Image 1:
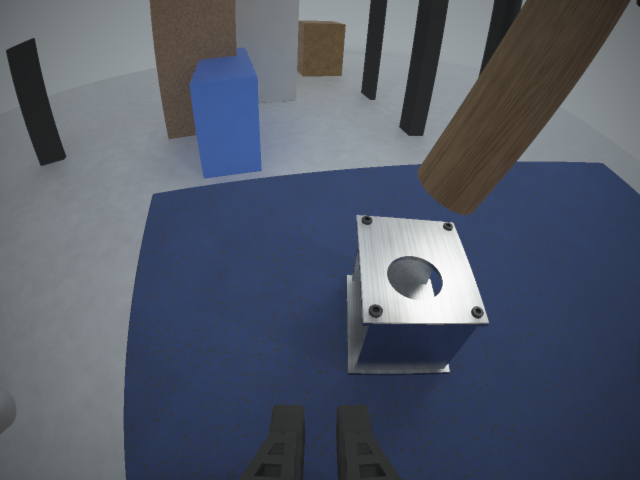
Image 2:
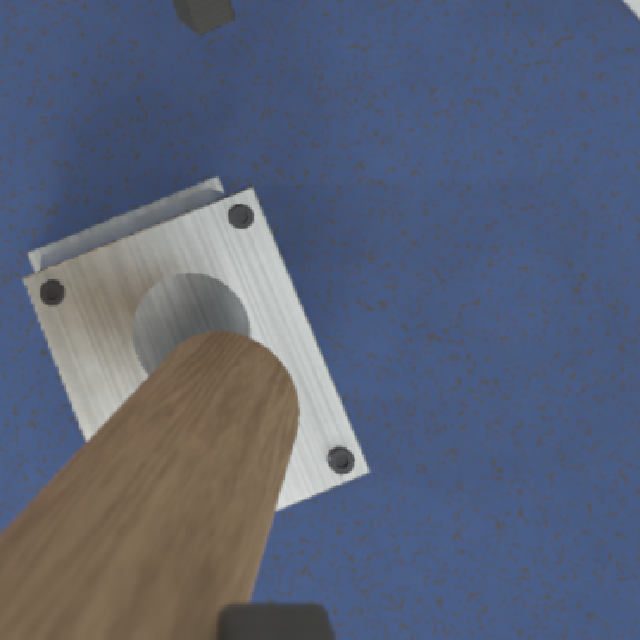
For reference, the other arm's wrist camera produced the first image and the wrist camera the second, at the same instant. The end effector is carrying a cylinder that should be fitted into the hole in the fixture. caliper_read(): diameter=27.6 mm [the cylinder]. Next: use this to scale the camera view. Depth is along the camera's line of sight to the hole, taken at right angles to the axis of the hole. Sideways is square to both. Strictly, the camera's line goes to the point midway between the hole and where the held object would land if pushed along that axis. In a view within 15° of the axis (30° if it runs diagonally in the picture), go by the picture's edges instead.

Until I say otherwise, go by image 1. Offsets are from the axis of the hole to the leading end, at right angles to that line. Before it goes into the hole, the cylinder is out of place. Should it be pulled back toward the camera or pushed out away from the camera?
Pulled back

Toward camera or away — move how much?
4.0 mm toward the camera.

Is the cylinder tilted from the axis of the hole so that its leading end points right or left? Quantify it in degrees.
left, 18 deg

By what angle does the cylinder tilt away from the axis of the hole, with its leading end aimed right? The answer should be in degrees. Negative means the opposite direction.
-18

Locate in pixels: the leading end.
[447, 188]

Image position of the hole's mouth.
[415, 276]

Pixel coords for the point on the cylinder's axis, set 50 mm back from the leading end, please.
[523, 85]

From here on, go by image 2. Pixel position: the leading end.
[225, 405]

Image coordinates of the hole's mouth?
[191, 333]

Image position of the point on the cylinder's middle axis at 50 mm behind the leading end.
[173, 495]

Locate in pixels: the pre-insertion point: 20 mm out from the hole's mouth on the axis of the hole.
[203, 351]

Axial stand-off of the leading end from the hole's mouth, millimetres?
48.5 mm

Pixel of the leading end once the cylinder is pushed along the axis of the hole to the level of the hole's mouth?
[190, 350]

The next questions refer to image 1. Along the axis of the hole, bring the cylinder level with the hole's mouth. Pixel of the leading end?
[417, 271]
